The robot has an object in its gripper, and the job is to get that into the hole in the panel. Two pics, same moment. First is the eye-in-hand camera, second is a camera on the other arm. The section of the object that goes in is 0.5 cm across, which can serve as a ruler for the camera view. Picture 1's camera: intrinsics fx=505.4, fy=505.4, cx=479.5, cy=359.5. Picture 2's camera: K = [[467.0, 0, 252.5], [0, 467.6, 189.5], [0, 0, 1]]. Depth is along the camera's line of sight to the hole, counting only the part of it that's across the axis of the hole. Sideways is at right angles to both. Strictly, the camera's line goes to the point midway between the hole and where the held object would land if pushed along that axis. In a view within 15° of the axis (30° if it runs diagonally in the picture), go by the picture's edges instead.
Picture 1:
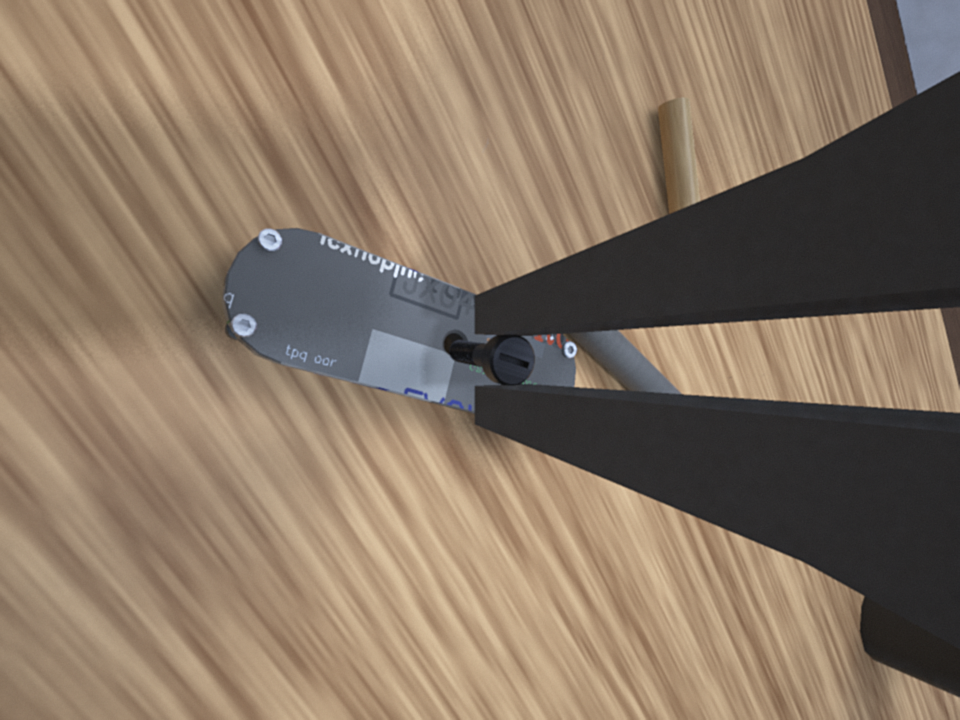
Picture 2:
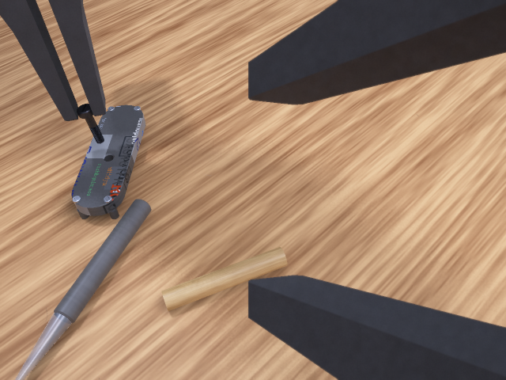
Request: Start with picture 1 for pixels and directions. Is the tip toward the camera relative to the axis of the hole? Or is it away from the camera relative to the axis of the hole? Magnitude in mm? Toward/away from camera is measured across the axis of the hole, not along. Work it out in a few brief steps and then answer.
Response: Picture 1: tip at (458, 351), hole at (455, 344)
Picture 2: tip at (100, 141), hole at (108, 157)
Let g be the gap along the axis, d the offset away from picture 1's camera, and s the offset downward in picture 1
s ≈ 1.6 mm
In picture 1 it looks 0.7 mm out along the axis: 0.46 g + 0.89 d - 0.01 s = 0.7
In picture 2 it looks 10.6 mm out along the axis: 0.76 g - 0.64 d + 0.11 s = 10.6
Solving: g = 10.0 mm, d = -4.4 mm
=> toward, 4.4 mm
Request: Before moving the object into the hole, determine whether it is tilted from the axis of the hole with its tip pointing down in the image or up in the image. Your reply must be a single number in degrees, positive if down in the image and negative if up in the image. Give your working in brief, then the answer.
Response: Tip at (458, 351)
20 mm back along its center line: (501, 358)
If it were straight, that would be at (507, 349)
The difference has a component of 8.8 px down in the image
At about 5.28 px/mm, that's 8.8 / 5.28 = 1.7 mm
Its back end leans asin(1.7 / 20) = 5° that way, so its tip points up in the image
=> -5
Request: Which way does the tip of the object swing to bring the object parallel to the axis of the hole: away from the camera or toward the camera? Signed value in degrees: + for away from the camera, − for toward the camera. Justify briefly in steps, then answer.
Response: If it were straight, the object would be seen about 28° from end-on
It's seen about 24° from end-on
Its back end leans 28 - 24 = 4° toward the camera, so its tip points away from the camera
=> -4
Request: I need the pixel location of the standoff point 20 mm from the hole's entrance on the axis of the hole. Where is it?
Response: (498, 342)
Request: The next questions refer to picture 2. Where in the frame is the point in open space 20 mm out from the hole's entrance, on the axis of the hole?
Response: (98, 132)
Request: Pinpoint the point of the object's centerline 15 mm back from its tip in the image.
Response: (90, 121)
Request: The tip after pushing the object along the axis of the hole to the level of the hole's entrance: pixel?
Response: (105, 153)
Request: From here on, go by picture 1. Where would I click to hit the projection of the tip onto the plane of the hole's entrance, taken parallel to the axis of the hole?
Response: (439, 351)
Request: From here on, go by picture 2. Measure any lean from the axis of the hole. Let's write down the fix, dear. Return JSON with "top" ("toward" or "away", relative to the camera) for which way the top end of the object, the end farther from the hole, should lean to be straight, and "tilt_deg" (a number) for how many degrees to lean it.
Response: {"top": "toward", "tilt_deg": 5}
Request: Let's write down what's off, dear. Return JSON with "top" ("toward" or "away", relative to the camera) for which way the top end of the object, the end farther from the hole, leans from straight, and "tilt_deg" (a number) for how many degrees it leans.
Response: {"top": "away", "tilt_deg": 5}
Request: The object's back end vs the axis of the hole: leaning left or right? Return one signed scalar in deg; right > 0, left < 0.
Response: -4
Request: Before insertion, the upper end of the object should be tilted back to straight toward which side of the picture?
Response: Right
